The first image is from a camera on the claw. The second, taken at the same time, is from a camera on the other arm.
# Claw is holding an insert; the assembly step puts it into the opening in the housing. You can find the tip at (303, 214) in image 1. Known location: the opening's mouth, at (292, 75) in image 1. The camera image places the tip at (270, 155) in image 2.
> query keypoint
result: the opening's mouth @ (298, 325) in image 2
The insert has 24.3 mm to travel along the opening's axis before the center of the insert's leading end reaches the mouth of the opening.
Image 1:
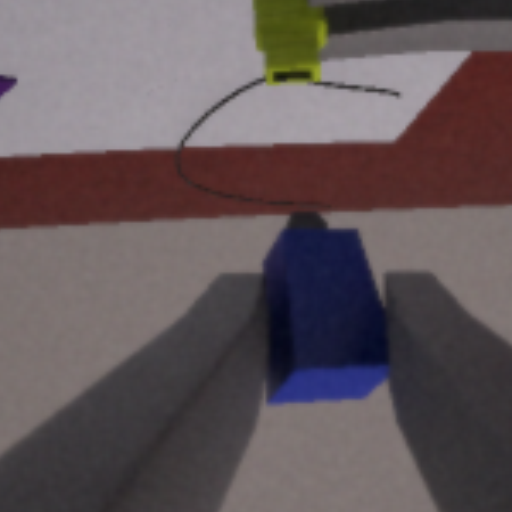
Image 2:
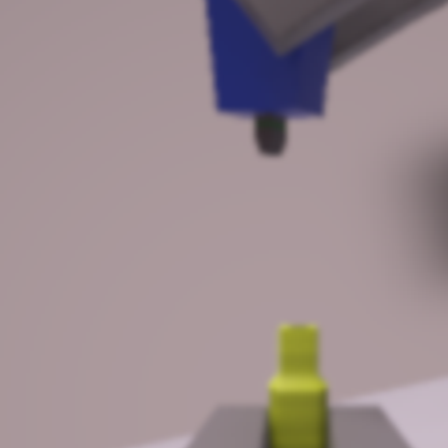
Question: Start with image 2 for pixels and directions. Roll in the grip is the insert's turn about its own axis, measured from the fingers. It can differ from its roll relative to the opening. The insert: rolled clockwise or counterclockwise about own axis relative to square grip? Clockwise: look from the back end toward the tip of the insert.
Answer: Clockwise
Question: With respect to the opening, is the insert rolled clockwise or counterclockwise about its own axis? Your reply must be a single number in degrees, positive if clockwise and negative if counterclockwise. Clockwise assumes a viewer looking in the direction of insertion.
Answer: 19
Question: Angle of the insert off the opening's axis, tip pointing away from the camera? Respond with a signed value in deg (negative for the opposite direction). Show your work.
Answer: If it were straight, the insert would be seen about 98° from end-on
It's seen about 93° from end-on
Its back end leans 98 - 93 = 5° toward the camera, so its tip points away from the camera
Answer: 5
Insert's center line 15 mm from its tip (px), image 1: (317, 300)
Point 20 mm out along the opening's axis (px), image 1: (299, 178)
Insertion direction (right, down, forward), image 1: [-0.08, -0.92, 0.39]
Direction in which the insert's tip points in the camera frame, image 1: [-0.17, -0.90, 0.40]
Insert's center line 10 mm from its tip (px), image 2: (271, 86)
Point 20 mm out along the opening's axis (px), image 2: (298, 185)
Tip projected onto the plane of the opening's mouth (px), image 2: (270, 325)
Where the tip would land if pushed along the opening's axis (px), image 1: (295, 88)
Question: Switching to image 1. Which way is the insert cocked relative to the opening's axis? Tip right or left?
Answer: Left
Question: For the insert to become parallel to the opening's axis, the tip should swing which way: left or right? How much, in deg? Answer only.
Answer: 5° right
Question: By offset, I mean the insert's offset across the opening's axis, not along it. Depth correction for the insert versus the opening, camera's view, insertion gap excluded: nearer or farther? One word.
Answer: nearer
